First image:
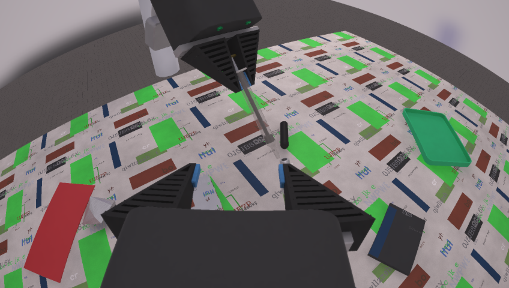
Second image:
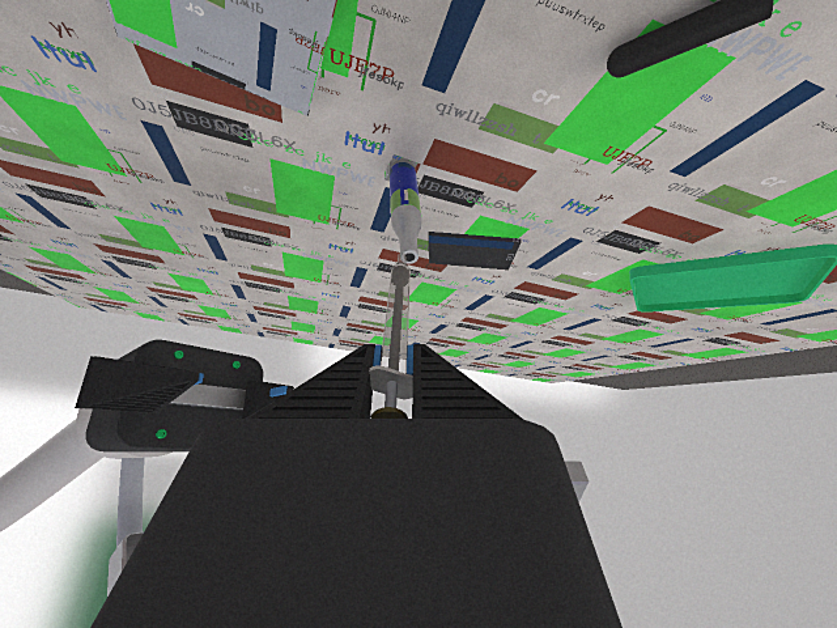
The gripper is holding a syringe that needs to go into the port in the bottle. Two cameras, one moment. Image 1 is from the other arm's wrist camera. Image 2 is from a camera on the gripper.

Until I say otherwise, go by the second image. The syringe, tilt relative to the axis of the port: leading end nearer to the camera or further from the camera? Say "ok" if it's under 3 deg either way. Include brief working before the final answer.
Leading end at x=402, y=255
50 mm back along its center line: x=397, y=313
If it were straight, that would be at x=406, y=332
The difference has a component of 17.2 px nearer to the camera
At about 1.6 px/mm, that's 17.2 / 1.6 = 10.7 mm
Its tail end leans asin(10.7 / 50) = 12° that way, so its leading end points further from the camera
Answer: Further
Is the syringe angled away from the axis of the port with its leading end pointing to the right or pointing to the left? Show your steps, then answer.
Leading end at x=402, y=255
50 mm back along its center line: x=397, y=313
If it were straight, that would be at x=406, y=332
The difference has a component of 7.5 px to the left
At about 2.46 px/mm, that's 7.5 / 2.46 = 3.0 mm
Its tail end leans asin(3.0 / 50) = 3° that way, so its leading end points to the right
Answer: Right
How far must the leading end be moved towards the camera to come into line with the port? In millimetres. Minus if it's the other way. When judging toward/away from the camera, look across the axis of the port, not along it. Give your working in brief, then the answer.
The second image: leading end at x=402, y=255, port at x=409, y=257
The first image: leading end at x=278, y=158, port at x=284, y=159
Let g be the gap along the axis, d the offset away from the second image's camera, and s the offset to the right in the second image
s ≈ -3.8 mm
In the second image it looks -1.0 mm out along the axis: 0.64 g + 0.77 d + 0.01 s = -1.0
In the first image it looks 2.4 mm out along the axis: 0.91 g - 0.26 d + 0.32 s = 2.4
Solving: g = 2.9 mm, d = -3.7 mm
Answer: -3.7
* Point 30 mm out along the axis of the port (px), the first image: x=277, y=129
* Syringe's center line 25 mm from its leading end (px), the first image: x=267, y=134
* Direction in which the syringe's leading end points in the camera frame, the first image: [0.43, 0.88, 0.22]
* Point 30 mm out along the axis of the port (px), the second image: x=413, y=298
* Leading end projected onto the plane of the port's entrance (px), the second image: x=401, y=252
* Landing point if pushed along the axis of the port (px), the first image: x=279, y=160
